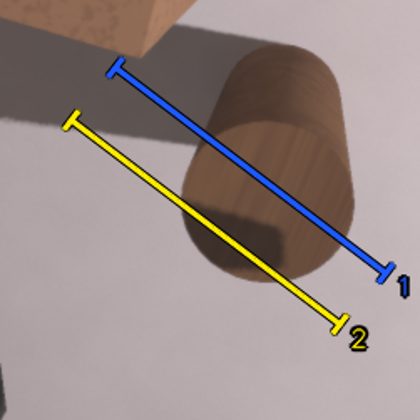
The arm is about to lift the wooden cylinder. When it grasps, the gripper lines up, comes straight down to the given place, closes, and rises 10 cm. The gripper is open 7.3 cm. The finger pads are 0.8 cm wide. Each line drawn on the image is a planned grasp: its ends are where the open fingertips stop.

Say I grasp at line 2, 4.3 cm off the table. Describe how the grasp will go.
A finger catches its edge, and pushes it aside.
